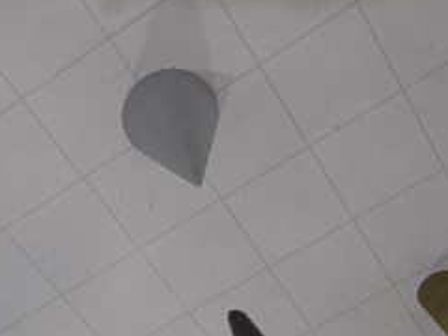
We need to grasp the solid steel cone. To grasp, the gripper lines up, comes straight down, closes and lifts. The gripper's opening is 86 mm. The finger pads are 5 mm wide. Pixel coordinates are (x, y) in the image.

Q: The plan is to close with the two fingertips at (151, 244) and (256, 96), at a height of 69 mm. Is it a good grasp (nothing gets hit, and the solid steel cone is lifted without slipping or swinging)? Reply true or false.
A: false
